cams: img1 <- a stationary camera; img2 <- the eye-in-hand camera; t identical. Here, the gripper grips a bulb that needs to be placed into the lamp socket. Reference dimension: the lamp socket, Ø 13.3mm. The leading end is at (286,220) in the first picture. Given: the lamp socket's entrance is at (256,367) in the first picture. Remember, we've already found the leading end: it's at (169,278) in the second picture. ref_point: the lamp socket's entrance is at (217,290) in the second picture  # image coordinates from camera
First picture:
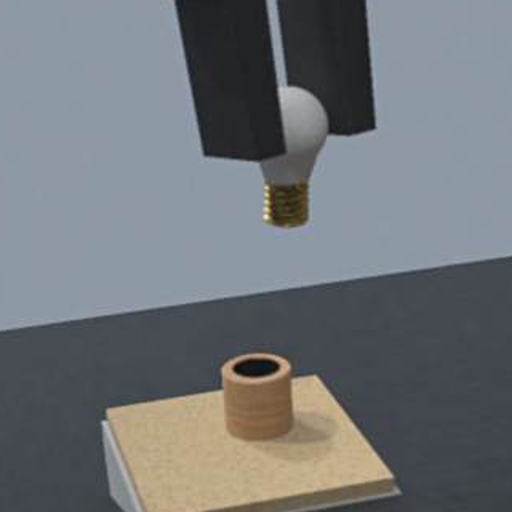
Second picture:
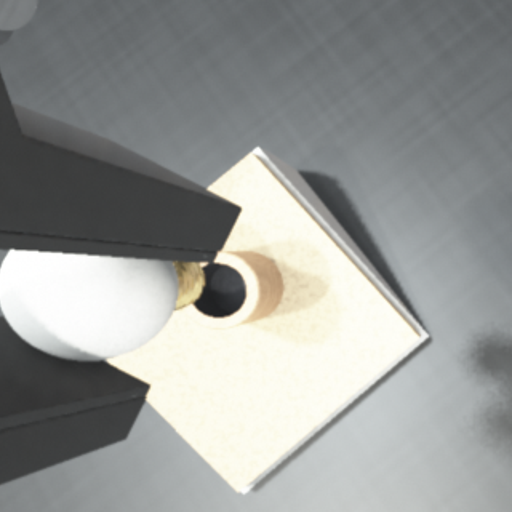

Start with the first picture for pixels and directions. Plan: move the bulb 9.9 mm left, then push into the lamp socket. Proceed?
Not yet. Swing the bulb's rear end 3° left, pivoting on its leading end. Then make that move, and slide it straight in.
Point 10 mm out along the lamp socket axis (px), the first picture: (254,333)
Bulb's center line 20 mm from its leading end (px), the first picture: (287,147)
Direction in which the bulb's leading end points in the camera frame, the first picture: [0.01, 0.93, 0.37]
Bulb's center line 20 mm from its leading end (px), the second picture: (112,285)
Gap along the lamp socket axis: 41.3 mm
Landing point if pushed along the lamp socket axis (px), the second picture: (256,270)
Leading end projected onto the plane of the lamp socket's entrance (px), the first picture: (293,365)

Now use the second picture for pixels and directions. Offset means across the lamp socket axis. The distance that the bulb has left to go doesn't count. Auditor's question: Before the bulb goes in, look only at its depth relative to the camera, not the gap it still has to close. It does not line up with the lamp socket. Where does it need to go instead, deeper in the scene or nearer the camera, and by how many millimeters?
Deeper in the scene, 9.3 mm

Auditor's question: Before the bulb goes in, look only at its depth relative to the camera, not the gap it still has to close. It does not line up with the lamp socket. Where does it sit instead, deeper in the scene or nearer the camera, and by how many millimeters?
Nearer the camera, 9.3 mm
